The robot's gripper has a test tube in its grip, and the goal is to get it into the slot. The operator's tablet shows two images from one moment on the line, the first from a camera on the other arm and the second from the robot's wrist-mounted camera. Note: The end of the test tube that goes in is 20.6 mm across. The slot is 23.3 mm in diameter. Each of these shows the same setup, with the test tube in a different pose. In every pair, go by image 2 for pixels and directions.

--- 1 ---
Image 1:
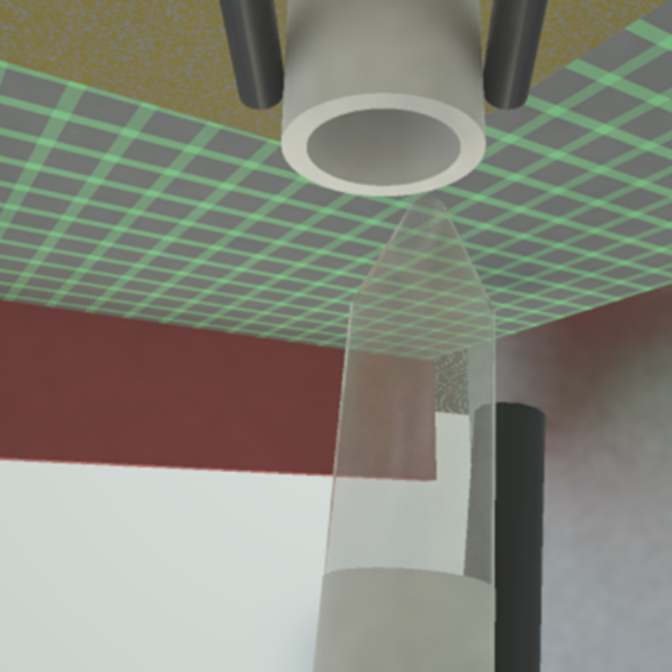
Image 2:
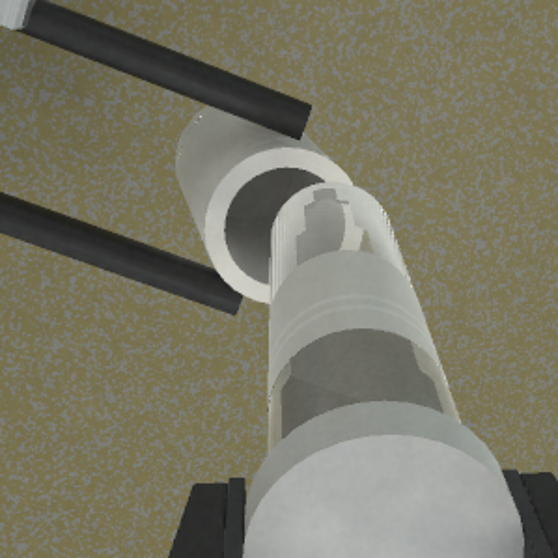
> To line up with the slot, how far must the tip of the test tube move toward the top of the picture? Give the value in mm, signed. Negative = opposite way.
-4.7

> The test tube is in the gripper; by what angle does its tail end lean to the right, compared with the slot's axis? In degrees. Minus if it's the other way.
-10

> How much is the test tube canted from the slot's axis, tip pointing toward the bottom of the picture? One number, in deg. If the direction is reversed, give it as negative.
0

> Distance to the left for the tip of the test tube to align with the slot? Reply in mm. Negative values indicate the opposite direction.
6.4

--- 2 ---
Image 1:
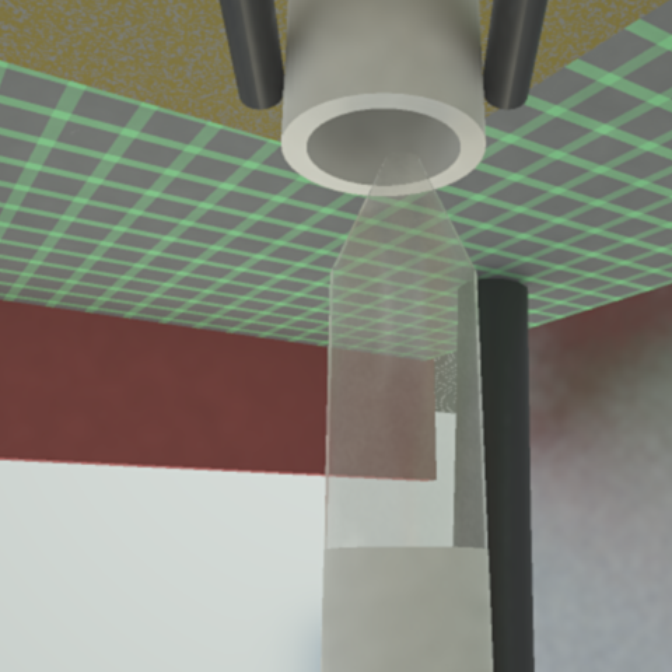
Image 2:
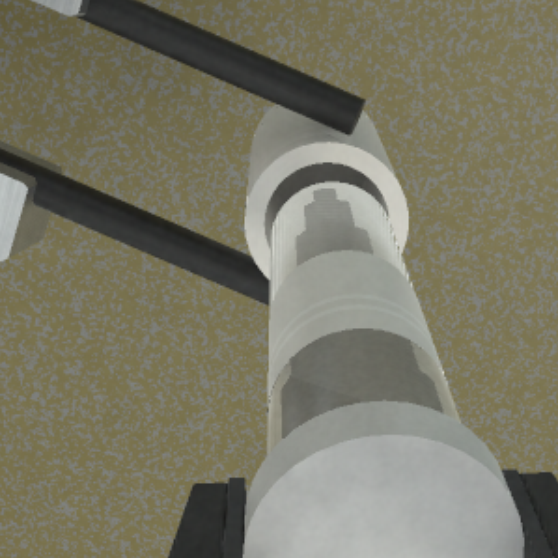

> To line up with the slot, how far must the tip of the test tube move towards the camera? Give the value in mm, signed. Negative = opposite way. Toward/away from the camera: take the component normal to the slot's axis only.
-3.0

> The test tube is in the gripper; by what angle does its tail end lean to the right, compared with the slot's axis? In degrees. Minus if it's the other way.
0

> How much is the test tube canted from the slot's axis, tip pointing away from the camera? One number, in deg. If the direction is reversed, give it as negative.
0

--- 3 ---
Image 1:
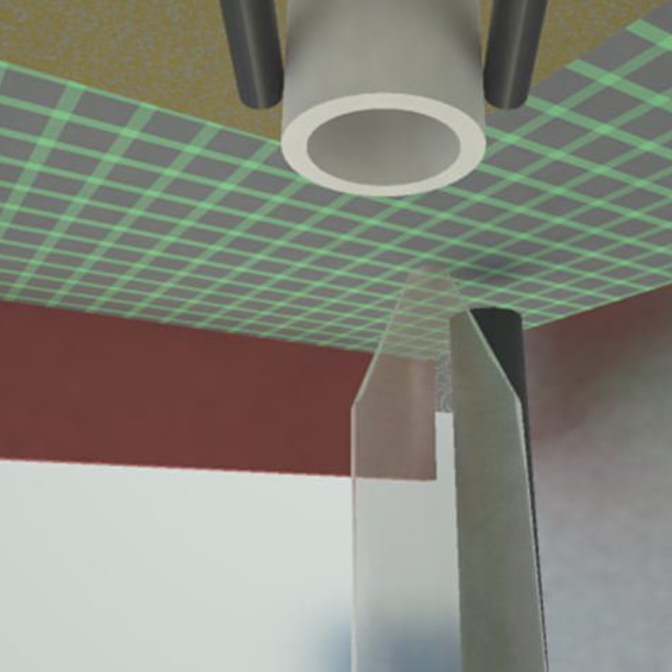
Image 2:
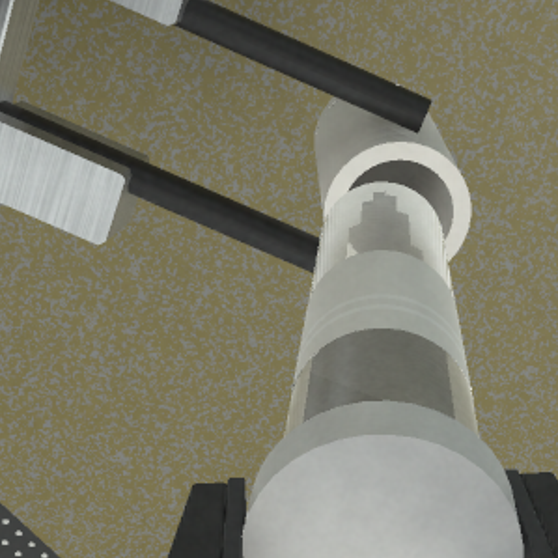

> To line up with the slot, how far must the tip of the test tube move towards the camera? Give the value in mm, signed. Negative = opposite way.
-9.9

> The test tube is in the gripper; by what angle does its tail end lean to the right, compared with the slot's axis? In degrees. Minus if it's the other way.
-4

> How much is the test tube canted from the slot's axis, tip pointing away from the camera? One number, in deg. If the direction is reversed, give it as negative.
5

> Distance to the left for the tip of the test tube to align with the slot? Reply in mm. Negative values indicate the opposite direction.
-2.8

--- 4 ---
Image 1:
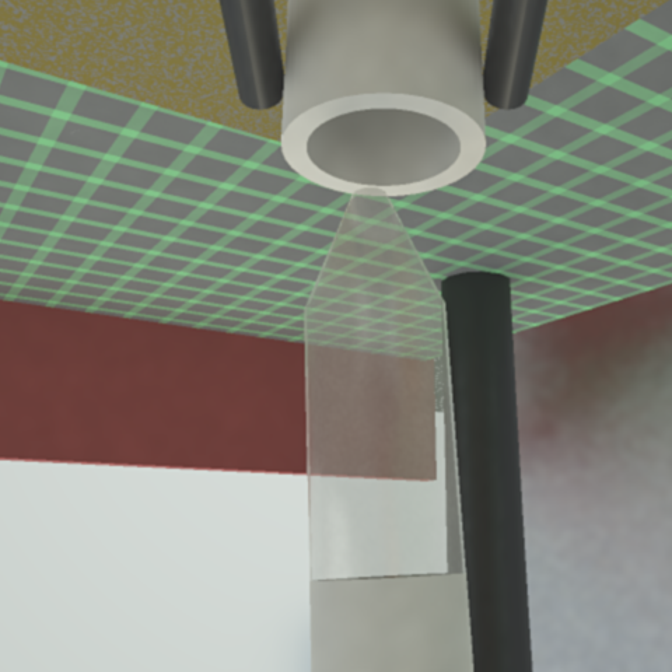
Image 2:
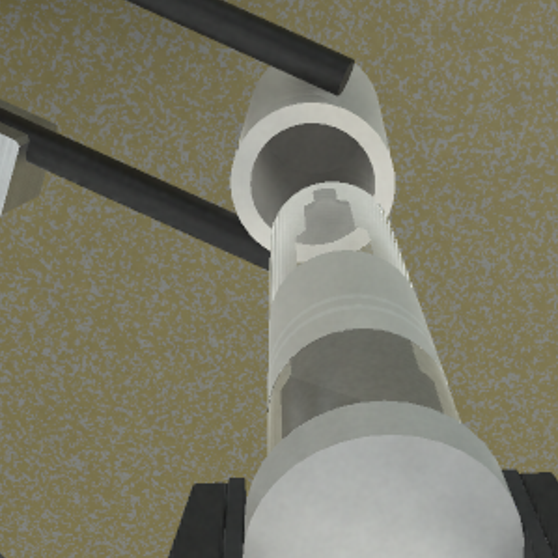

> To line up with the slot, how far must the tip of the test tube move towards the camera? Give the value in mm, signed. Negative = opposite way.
3.4

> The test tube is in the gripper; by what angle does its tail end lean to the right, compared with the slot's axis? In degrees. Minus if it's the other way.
2

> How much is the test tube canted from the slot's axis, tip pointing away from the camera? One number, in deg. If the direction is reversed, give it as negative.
2

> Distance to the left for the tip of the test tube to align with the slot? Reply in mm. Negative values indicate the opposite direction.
2.6

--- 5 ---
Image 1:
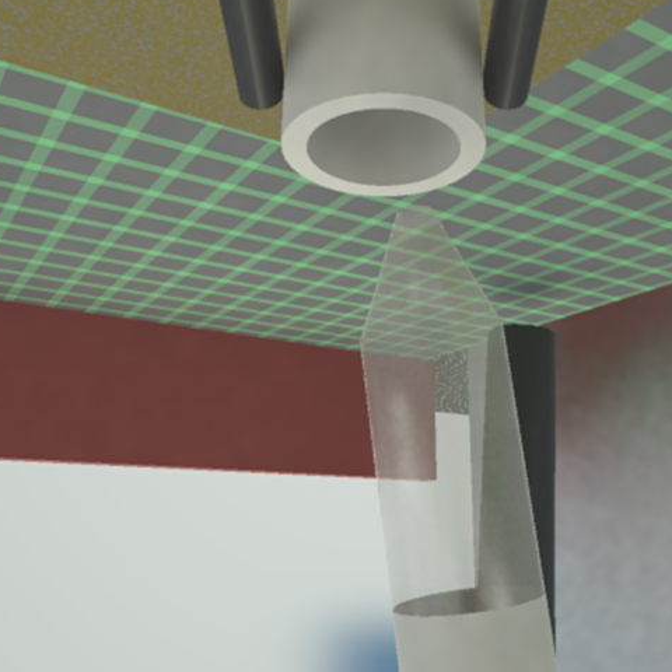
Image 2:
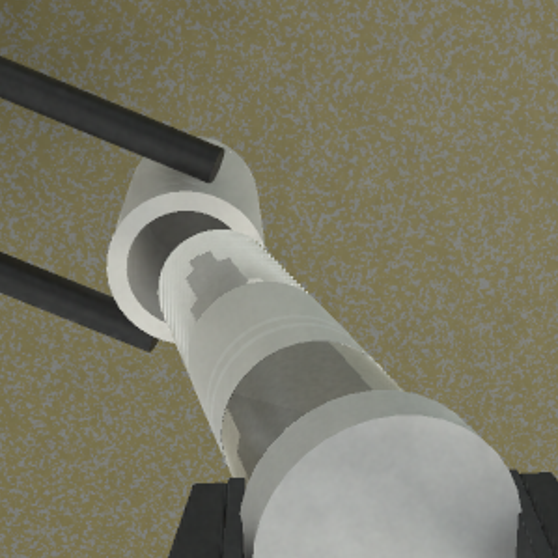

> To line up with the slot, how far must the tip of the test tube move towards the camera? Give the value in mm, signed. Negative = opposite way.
-4.0

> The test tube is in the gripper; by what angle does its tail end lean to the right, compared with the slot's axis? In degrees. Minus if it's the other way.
9

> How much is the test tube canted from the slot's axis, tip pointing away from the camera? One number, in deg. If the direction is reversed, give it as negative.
5

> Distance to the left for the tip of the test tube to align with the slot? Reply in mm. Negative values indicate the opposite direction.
2.8

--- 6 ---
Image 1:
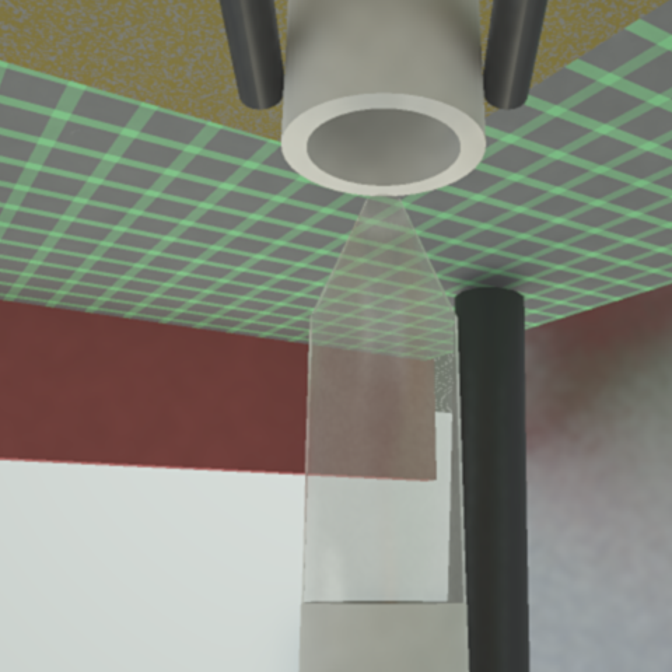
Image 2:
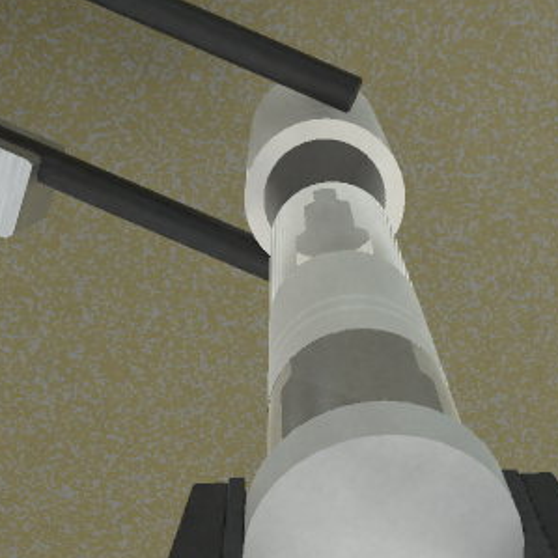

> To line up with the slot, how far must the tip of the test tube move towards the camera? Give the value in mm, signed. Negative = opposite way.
0.0

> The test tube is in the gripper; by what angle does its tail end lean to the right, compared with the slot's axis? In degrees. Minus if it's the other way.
0

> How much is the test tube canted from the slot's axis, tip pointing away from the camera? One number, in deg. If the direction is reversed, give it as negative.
0

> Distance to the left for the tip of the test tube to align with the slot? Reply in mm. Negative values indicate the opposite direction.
0.0
